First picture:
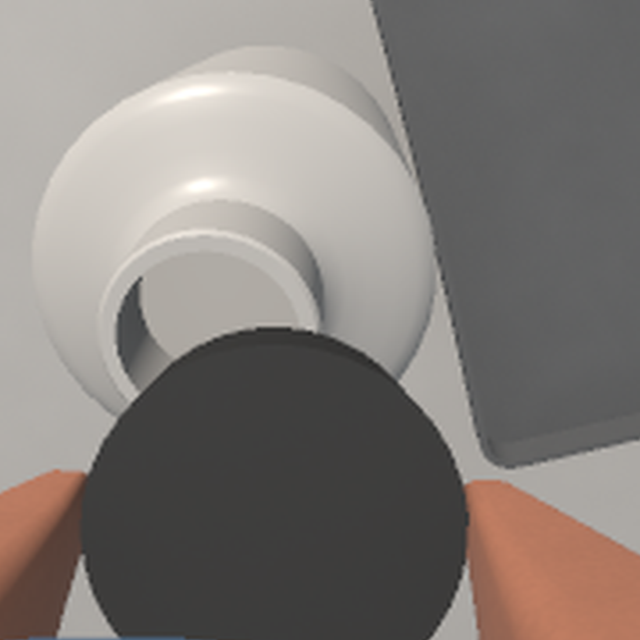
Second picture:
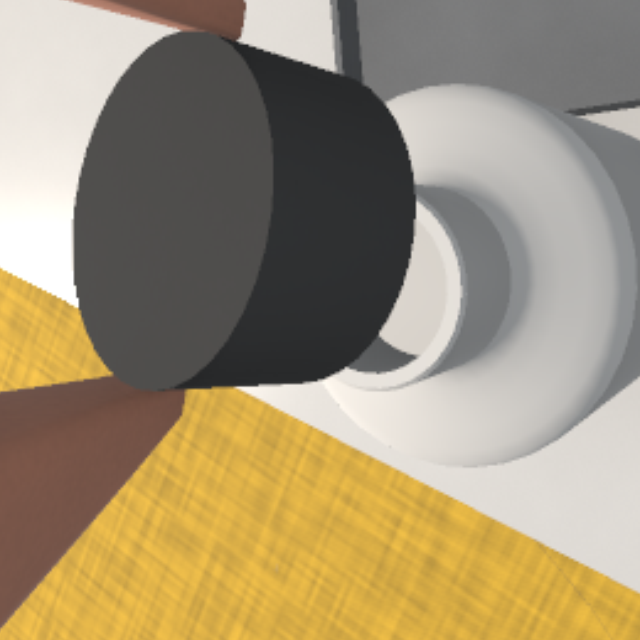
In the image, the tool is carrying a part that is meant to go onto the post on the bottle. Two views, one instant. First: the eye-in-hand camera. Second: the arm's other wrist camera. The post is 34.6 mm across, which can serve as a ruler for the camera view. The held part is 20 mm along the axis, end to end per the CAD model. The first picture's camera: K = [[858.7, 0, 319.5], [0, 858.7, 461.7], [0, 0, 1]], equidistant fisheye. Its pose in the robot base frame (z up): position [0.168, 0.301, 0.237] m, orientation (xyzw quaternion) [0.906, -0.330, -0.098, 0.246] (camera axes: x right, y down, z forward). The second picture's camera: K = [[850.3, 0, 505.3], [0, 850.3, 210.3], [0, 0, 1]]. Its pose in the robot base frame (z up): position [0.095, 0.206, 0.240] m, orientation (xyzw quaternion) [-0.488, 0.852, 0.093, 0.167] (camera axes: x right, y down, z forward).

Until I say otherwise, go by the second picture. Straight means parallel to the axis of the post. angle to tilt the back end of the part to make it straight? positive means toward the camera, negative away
+15.2°
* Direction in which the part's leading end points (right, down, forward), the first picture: [-0.05, -0.24, 0.97]
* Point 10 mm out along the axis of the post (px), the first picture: (197, 368)

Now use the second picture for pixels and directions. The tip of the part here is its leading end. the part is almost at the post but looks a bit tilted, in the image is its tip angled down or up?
its tip is angled down.

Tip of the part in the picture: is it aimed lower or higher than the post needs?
lower
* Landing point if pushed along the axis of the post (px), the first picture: (286, 382)
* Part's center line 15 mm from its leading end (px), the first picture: (274, 526)
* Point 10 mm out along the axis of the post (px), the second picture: (335, 292)
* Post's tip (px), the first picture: (207, 341)
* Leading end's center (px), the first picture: (274, 488)
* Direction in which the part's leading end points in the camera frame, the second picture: [0.61, 0.12, 0.78]
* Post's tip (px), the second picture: (369, 287)
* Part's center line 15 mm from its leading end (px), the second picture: (200, 212)

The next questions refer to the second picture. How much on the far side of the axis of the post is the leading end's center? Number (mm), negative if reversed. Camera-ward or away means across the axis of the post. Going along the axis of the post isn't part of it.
-9.7

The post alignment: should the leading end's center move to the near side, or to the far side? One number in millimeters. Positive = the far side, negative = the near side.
9.7
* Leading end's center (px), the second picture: (305, 225)
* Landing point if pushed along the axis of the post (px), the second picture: (416, 223)
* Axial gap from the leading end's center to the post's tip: 30.2 mm
